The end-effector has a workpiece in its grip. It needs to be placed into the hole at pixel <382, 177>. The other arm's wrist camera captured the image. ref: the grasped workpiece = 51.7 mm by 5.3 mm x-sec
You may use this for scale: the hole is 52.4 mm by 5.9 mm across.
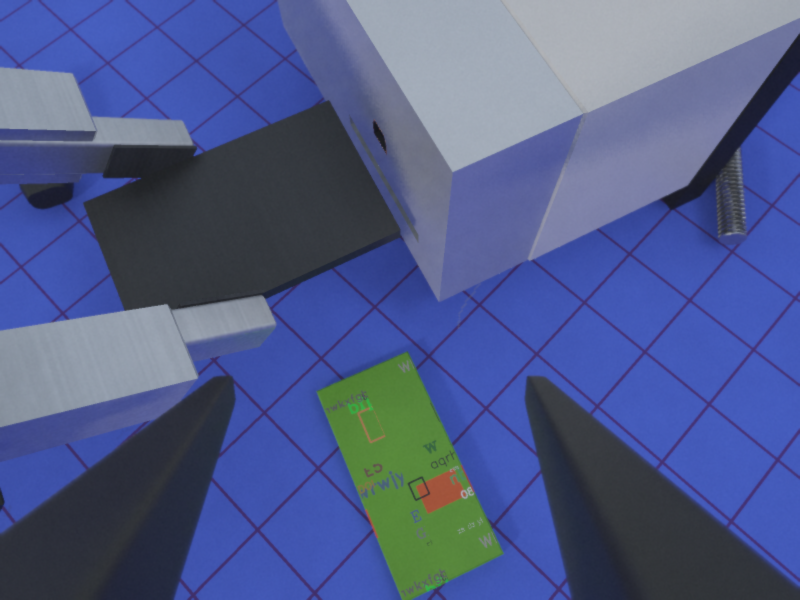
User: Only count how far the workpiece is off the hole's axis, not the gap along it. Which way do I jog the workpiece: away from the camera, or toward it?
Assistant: away
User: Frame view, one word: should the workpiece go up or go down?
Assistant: down
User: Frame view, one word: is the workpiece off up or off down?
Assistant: up
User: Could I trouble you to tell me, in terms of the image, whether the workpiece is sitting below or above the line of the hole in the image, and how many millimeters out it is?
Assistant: Above, 5.4 mm
